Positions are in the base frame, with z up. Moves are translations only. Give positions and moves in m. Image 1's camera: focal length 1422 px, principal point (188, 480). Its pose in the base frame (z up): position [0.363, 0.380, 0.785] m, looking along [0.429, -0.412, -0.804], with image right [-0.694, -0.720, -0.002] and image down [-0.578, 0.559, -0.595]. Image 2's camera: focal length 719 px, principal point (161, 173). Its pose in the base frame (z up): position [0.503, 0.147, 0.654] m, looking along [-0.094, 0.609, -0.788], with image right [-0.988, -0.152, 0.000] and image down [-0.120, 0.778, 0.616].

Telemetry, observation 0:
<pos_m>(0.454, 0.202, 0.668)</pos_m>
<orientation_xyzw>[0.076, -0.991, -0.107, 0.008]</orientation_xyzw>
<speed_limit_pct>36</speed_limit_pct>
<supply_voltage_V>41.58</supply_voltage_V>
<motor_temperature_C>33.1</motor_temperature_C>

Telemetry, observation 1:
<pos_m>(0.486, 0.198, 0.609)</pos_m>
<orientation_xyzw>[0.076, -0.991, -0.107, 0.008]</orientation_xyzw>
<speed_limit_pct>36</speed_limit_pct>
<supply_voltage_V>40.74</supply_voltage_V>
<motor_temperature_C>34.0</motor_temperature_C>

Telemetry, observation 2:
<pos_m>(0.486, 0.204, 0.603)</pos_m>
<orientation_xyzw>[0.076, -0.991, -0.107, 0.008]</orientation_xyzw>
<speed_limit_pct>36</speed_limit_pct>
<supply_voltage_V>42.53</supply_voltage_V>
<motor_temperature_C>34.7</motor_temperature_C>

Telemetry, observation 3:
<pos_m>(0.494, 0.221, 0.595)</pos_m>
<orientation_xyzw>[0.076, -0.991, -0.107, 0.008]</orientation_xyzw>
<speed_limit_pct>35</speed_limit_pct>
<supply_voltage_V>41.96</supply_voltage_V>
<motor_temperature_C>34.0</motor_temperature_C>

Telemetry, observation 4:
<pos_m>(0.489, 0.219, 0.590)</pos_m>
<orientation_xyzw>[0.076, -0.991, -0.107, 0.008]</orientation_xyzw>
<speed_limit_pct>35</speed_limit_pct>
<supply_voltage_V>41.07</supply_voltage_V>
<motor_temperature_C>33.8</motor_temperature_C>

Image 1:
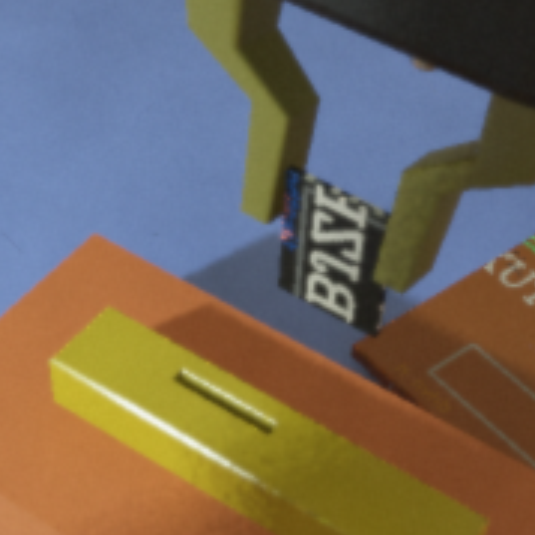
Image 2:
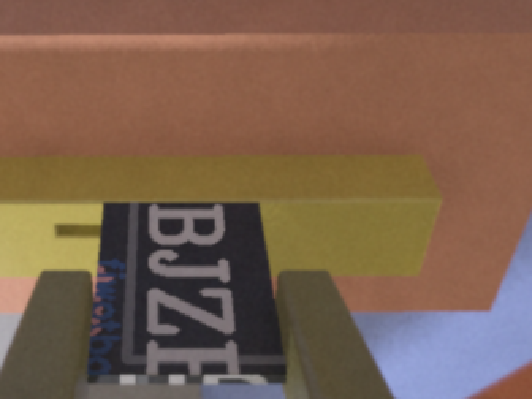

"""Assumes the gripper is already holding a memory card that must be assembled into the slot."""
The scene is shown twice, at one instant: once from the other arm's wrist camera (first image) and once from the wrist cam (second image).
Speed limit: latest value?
35%
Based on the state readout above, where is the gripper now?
(0.489, 0.219, 0.590)
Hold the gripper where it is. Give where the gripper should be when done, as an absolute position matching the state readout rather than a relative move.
(0.489, 0.219, 0.590)
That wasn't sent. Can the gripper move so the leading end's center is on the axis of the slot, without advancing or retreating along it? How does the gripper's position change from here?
(0.007, 0.022, 0.000)
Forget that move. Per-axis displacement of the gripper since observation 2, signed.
(0.003, 0.015, -0.013)
